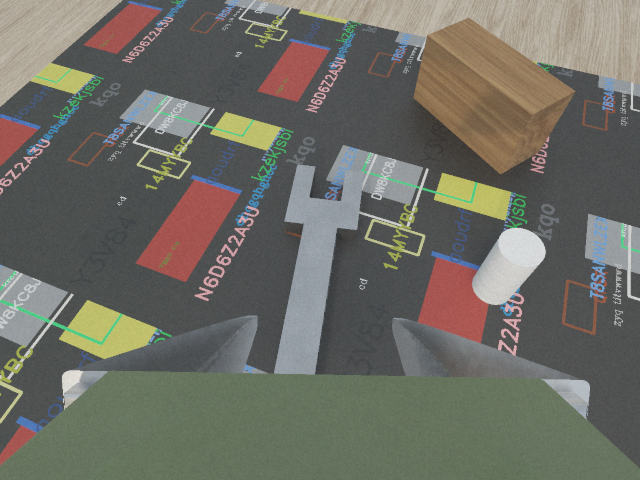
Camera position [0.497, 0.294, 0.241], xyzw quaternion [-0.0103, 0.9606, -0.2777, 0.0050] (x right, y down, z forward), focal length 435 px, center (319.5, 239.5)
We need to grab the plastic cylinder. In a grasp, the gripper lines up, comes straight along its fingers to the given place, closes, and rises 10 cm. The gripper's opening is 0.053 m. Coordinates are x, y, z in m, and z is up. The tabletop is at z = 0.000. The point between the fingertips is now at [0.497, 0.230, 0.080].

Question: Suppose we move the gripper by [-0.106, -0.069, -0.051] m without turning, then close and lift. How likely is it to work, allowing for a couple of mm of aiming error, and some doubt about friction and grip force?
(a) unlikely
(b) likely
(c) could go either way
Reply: b

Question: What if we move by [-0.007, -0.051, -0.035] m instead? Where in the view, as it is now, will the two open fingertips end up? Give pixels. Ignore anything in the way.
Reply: [288, 255] and [389, 257]

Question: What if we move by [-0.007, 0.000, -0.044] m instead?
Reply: [282, 355] and [393, 357]

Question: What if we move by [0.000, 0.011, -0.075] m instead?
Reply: [273, 395] and [374, 397]

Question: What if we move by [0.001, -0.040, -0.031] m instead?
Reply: [272, 269] and [377, 270]

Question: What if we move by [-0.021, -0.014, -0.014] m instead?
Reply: [312, 303] and [434, 305]

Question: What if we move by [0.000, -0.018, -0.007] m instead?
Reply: [263, 288] and [387, 290]
